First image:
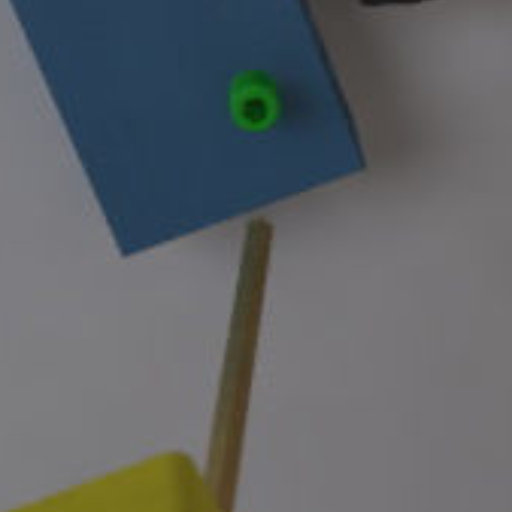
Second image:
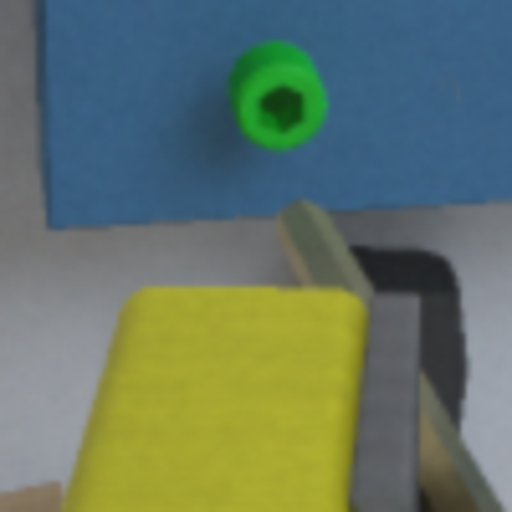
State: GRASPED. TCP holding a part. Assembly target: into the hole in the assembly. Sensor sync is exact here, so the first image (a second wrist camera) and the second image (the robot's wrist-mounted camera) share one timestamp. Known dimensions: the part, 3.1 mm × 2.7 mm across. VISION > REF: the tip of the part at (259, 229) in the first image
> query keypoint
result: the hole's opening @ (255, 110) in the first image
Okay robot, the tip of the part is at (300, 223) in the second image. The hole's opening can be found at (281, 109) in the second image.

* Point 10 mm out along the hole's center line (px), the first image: (259, 152)
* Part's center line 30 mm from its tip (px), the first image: (224, 452)
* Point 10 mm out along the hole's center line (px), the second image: (301, 165)
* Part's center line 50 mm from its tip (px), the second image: (456, 505)
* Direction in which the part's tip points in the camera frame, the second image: [-0.21, -0.15, 0.97]
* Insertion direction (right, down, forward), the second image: [-0.22, -0.30, 0.93]
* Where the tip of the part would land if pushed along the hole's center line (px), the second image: (255, 91)
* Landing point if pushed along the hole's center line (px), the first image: (250, 126)

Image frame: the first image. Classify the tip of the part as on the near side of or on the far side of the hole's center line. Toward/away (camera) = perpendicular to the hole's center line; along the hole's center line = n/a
Far side

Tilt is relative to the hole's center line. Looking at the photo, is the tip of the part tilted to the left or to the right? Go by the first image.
To the right.

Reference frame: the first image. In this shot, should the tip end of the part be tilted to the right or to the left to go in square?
It should be tilted to the left.

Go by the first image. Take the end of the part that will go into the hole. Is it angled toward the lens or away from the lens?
Toward the lens

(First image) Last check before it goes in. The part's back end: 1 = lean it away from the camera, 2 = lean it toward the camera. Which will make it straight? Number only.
2

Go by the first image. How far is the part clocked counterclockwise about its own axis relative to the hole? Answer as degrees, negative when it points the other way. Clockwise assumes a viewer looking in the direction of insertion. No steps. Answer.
0

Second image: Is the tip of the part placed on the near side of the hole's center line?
Yes

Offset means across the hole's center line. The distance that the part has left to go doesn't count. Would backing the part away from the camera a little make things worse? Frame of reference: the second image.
No
